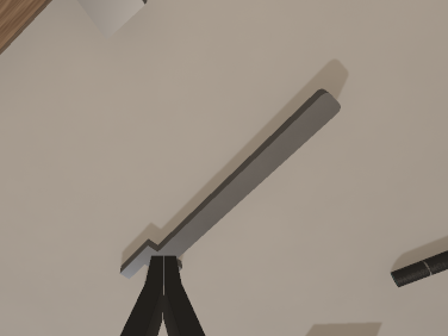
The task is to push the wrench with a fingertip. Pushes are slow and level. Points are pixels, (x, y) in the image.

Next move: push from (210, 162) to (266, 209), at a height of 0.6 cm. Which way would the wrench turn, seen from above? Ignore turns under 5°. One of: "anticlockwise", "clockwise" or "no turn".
clockwise
